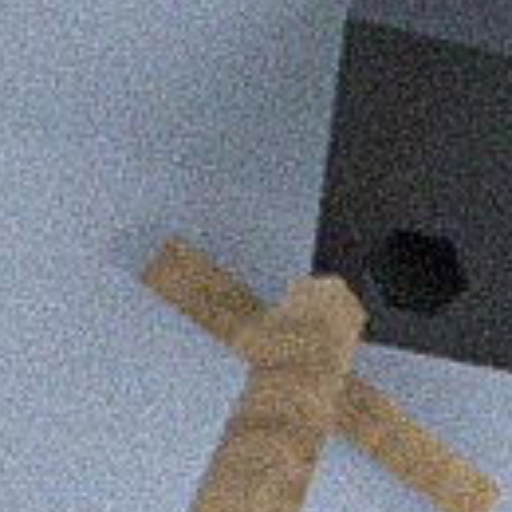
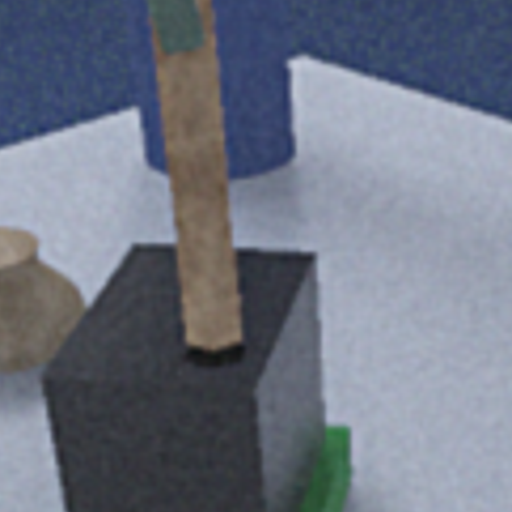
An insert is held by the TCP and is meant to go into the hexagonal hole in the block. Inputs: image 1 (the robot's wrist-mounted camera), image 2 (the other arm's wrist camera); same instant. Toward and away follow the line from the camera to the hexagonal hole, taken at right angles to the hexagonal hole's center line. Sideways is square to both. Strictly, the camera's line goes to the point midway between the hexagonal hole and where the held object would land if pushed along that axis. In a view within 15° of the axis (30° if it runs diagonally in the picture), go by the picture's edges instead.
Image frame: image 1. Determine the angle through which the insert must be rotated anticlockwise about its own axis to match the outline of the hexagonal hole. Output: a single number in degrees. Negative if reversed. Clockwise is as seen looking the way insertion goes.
-14

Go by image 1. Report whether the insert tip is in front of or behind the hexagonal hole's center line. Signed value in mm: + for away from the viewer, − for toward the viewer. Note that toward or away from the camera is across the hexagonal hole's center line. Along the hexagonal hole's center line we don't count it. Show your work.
Image 1: leading end at [320, 314], hexagonal hole at [416, 275]
Image 2: leading end at [214, 334], hexagonal hole at [215, 352]
Let g be the gap along the axis, d the offset away from image 1's camera, and s the offset to the right in image 1
s ≈ -10.1 mm
In image 1 it looks 8.5 mm out along the axis: 0.45 g + 0.89 d + 0.05 s = 8.5
In image 2 it looks 3.4 mm out along the axis: 0.88 g - 0.2 d + 0.43 s = 3.4
Solving: g = 10.0 mm, d = 5.1 mm
So: 5.1

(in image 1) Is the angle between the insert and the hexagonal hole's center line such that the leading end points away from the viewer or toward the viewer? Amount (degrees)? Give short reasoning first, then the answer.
If it were straight, the insert would be seen about 29° from end-on
It's seen about 29° from end-on
Its back end leans 29 - 29 = 0°
So: 0 degrees

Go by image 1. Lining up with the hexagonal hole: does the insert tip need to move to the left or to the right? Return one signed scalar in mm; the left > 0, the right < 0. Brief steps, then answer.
Leading end at [320, 314], hexagonal hole at [416, 275]
Gap along the axis ≈ 9.9 mm
Pushed straight in, it lands at [333, 280]
Its miss has a component of 76.7 px to the left
Scale that way ≈ 7.6 px/mm
Offset = 76.7 / 7.6 = 10.1 mm
So: -10.1
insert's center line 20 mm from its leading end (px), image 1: [291, 390]
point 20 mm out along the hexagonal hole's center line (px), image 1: [396, 344]
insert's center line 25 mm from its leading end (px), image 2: [202, 214]
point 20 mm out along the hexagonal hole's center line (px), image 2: [205, 262]
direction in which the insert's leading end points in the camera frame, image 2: [-0.01, 0.82, 0.57]
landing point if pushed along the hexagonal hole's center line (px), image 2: [219, 378]
